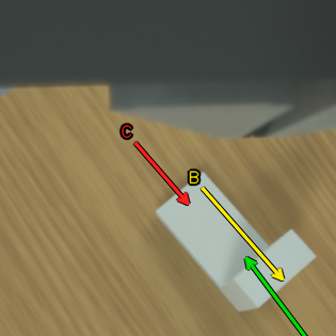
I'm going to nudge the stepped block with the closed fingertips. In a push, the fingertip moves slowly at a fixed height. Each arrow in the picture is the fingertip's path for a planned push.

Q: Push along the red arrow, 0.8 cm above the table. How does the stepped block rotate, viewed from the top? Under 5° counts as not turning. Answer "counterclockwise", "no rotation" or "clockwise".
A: no rotation
